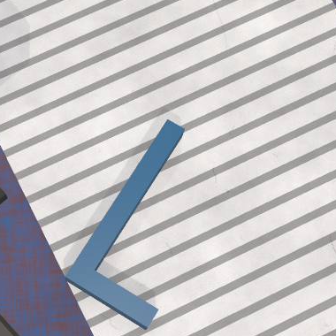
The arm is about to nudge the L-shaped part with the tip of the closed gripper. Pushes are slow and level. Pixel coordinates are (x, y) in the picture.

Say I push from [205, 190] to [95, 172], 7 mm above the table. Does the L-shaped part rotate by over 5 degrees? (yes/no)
yes
